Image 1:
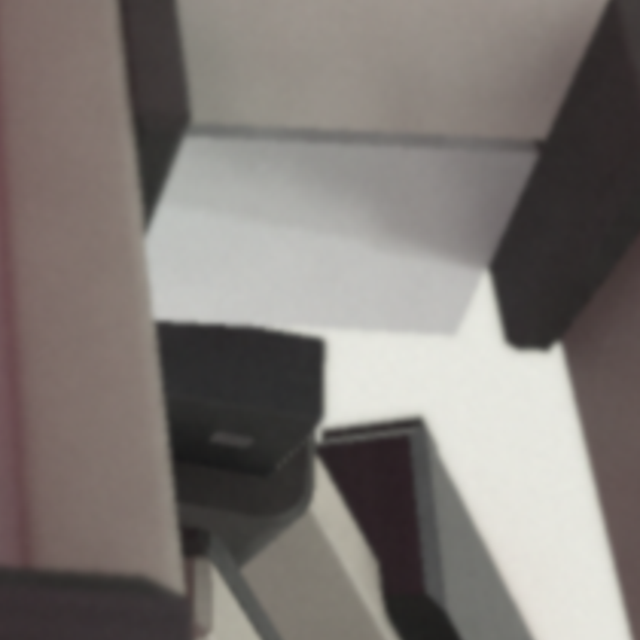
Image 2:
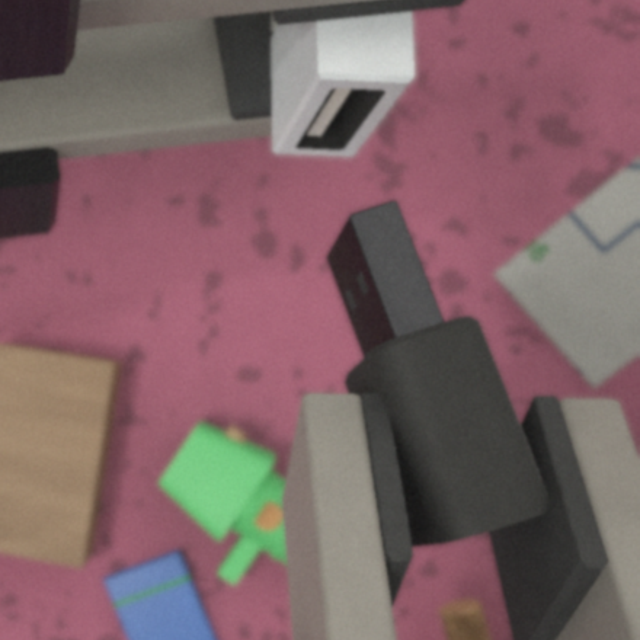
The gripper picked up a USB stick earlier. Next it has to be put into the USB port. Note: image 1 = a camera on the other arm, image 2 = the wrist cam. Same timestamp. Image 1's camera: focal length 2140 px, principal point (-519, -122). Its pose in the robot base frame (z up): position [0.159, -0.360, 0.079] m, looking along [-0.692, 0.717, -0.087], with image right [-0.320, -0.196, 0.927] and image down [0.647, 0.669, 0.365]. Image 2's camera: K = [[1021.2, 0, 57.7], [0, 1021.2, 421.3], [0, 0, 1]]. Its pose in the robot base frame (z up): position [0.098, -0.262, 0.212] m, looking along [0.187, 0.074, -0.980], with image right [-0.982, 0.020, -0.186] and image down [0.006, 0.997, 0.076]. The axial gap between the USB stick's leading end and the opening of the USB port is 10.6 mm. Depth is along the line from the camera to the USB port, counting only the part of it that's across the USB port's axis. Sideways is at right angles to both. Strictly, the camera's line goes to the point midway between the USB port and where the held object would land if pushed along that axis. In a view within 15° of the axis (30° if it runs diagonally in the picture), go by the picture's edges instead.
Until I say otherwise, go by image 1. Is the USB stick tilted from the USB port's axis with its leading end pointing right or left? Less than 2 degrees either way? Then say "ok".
Right
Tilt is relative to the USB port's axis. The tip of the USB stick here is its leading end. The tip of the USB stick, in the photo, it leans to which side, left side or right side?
right
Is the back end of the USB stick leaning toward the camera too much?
No
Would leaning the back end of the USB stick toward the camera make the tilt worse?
No
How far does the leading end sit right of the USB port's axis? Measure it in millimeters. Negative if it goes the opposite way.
-1
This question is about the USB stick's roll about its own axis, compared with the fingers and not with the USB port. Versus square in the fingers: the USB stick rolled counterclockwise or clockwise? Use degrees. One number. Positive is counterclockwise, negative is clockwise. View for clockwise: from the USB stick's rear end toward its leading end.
0
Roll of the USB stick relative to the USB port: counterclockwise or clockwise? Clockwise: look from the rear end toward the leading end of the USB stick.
Counterclockwise
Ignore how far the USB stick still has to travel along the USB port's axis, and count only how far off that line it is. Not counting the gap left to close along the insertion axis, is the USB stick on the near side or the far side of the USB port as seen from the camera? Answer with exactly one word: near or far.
far
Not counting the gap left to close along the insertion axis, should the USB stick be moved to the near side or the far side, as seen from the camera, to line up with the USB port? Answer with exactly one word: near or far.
near
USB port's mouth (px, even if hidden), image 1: (254, 255)
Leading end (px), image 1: (204, 357)
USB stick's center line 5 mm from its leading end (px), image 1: (184, 384)
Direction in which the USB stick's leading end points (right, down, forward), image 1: [-0.09, -0.48, -0.87]
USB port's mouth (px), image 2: (337, 121)
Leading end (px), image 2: (358, 228)
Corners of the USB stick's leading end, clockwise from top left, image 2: (347, 213), (397, 197), (367, 241), (324, 256)
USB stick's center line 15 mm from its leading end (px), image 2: (416, 378)
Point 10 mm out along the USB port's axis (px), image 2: (340, 221)
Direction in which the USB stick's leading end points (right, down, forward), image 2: [-0.30, -0.94, 0.17]
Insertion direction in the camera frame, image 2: [0.03, -0.98, 0.17]
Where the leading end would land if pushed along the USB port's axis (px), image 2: (355, 122)
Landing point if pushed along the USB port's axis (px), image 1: (246, 226)
